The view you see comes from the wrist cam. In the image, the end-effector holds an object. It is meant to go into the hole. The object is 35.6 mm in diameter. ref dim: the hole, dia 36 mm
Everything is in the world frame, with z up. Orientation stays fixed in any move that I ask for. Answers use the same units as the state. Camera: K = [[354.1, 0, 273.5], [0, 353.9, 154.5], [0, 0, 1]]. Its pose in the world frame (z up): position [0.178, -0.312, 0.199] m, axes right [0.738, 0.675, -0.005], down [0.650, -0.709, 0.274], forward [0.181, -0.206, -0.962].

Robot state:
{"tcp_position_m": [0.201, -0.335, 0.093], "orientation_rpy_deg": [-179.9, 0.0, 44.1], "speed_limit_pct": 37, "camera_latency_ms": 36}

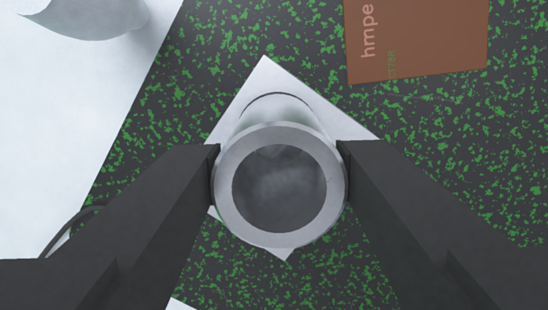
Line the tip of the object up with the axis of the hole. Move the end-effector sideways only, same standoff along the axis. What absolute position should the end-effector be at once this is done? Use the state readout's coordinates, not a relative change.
[0.201, -0.335, 0.093]
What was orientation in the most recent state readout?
[-179.9, 0.0, 44.1]
